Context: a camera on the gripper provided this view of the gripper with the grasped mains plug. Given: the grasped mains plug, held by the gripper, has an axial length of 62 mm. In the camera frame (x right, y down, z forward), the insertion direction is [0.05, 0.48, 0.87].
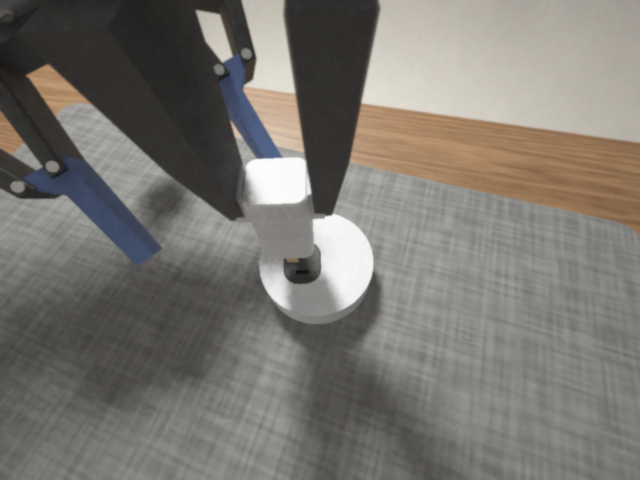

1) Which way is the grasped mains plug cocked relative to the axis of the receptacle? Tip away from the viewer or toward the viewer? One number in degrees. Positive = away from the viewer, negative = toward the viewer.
0

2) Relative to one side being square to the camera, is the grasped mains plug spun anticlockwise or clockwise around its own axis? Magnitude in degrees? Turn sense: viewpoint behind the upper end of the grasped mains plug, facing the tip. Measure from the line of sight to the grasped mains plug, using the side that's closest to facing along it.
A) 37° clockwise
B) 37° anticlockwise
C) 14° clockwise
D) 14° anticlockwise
C

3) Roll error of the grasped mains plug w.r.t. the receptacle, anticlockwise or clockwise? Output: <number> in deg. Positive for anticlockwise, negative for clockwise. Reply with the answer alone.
0

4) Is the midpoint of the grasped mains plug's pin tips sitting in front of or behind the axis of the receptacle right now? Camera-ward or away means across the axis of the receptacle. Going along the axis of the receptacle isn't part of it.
behind

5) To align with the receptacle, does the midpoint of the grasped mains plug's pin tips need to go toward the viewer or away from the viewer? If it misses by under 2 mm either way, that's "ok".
toward

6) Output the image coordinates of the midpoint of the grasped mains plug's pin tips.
(293, 251)

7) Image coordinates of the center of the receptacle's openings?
(302, 261)

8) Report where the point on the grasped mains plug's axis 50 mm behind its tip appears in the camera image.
(279, 199)

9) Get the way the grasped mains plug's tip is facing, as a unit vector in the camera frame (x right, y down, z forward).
[0.03, 0.48, 0.88]

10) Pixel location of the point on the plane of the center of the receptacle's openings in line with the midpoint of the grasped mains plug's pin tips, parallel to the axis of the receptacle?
(295, 259)
